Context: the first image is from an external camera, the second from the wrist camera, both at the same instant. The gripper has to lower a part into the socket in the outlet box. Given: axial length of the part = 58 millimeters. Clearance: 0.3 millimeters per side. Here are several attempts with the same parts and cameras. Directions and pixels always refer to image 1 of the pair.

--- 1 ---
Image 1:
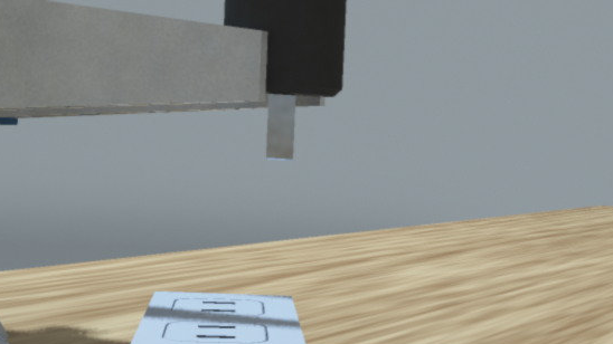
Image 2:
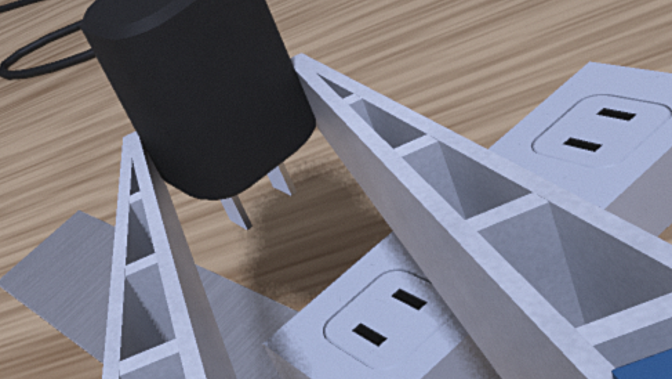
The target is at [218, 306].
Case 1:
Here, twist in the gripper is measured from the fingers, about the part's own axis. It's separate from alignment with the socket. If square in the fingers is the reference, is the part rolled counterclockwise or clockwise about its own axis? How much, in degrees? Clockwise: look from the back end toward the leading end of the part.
Counterclockwise, 23.1°
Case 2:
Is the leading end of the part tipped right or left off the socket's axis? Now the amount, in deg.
0.0°
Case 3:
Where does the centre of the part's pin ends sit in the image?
[279, 159]
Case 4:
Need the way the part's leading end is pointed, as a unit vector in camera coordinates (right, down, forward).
[-0.06, 0.99, 0.12]

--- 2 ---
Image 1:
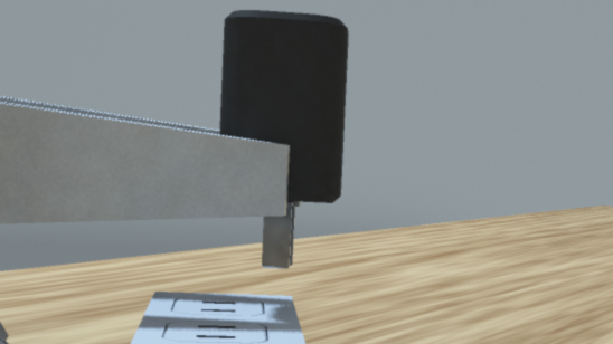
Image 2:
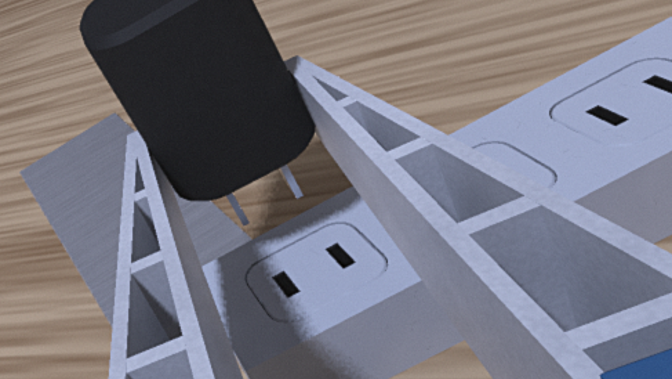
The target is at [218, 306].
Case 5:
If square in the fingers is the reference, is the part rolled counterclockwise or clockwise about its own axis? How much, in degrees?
Counterclockwise, 2.0°
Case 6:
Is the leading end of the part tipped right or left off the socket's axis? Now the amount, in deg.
Left, 0.3°
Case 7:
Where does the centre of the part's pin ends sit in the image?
[277, 266]
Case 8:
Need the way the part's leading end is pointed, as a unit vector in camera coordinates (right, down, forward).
[-0.05, 1.00, 0.06]

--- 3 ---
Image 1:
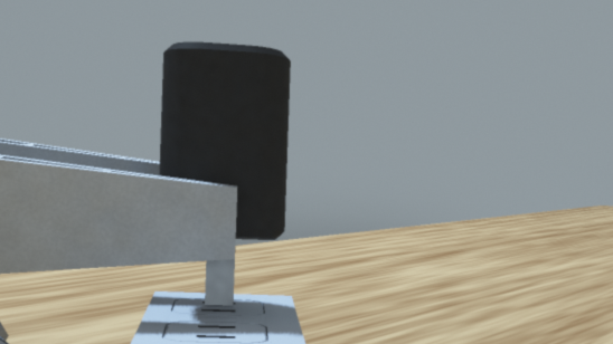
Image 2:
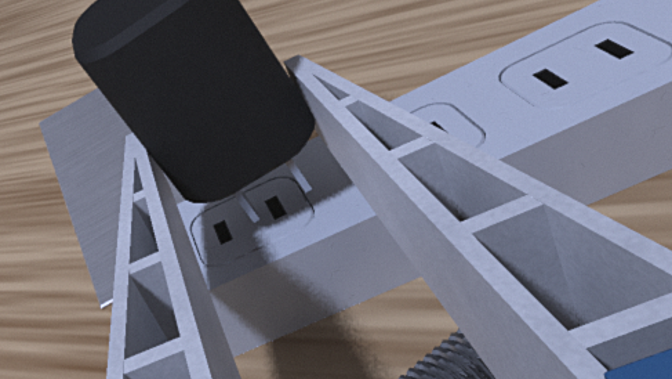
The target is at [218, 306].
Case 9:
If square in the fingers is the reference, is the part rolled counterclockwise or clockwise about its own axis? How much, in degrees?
0.0°
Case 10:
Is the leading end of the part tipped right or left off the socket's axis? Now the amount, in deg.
0.0°
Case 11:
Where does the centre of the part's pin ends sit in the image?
[219, 305]
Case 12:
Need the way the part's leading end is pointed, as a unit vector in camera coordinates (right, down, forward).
[-0.04, 1.00, 0.01]
